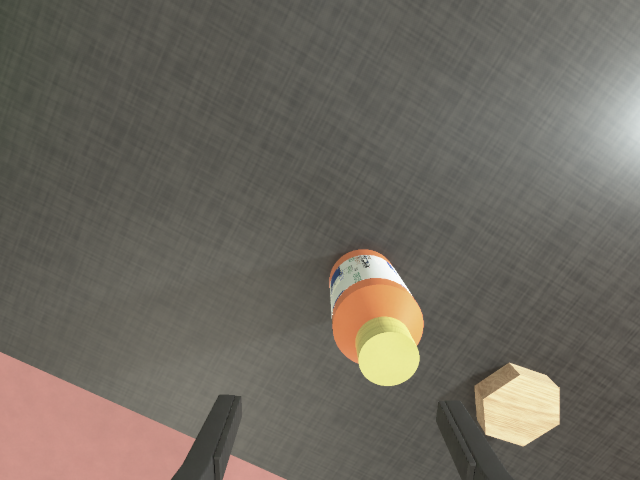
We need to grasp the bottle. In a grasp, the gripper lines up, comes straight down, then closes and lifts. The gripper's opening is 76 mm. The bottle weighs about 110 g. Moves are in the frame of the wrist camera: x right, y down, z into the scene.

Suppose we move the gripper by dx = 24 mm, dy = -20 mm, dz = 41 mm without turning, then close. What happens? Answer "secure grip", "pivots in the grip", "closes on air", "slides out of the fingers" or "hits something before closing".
secure grip

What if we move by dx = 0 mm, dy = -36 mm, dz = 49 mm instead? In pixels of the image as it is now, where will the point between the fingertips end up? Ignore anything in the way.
[334, 294]

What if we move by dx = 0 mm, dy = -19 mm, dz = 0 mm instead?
[339, 360]
